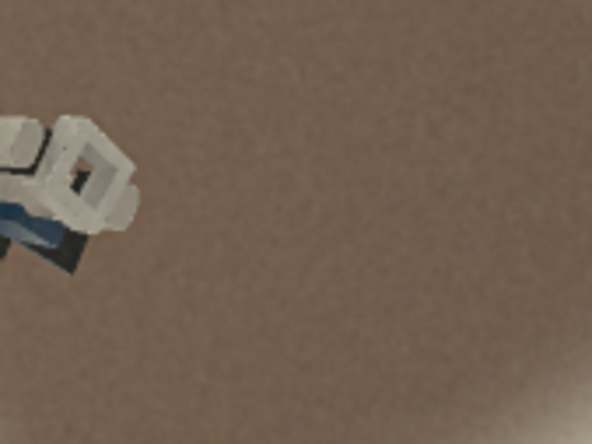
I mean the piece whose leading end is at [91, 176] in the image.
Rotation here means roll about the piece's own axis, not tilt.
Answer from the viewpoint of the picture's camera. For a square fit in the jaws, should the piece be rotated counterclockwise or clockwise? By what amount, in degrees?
counterclockwise, 8°
